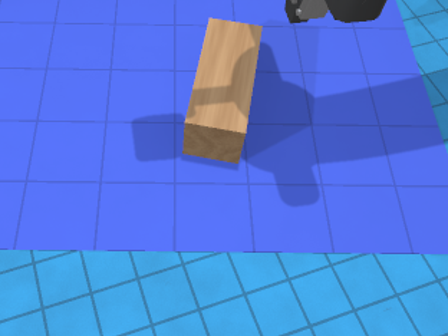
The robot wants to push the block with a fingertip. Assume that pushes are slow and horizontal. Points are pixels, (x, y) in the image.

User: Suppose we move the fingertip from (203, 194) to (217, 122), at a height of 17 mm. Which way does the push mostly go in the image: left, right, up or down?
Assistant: up

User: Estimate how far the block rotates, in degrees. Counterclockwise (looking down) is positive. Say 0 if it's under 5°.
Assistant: 0
